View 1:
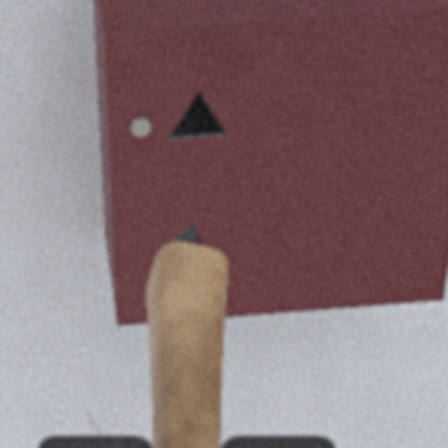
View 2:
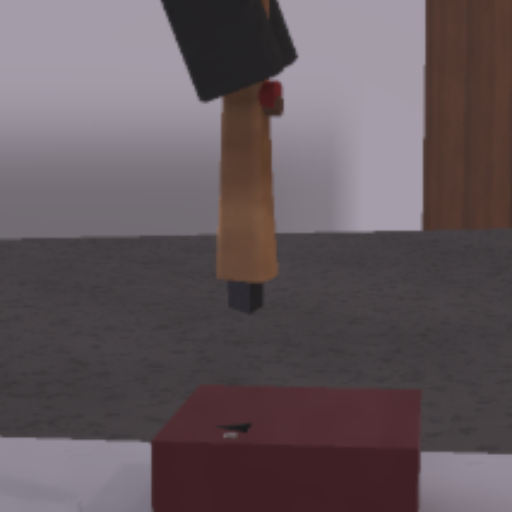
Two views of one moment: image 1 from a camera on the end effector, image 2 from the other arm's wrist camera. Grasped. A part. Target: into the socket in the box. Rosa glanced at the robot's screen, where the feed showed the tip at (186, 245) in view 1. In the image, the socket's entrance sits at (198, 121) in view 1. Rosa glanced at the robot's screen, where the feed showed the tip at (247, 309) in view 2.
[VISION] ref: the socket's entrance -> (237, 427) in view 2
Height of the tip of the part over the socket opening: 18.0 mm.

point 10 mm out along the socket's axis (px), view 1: (211, 177)
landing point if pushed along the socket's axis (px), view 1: (166, 141)
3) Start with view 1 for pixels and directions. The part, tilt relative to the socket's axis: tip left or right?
right
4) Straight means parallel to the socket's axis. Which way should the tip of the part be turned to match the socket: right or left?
Left
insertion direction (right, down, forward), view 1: [-0.12, -0.74, 0.66]
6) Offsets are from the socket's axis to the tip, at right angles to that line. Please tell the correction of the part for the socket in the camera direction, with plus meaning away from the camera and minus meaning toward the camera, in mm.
-1.4 mm
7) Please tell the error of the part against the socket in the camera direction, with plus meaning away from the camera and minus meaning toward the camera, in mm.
+1.4 mm
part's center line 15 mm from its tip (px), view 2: (246, 204)
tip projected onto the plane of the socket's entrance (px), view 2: (247, 433)
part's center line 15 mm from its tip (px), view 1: (186, 349)
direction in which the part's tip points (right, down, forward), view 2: [0.00, 0.96, 0.28]
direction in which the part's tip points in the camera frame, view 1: [0.00, -0.76, 0.65]
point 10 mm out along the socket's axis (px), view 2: (236, 360)
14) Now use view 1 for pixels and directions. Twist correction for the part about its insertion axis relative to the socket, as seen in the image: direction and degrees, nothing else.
counterclockwise 14.3°
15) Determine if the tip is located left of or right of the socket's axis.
left
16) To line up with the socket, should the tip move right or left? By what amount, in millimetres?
3.7 mm right
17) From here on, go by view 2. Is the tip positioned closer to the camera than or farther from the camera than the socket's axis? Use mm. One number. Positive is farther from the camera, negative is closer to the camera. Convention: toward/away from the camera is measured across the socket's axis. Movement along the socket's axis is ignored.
-3.7
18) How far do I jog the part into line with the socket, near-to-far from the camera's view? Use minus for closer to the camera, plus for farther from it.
+3.7 mm
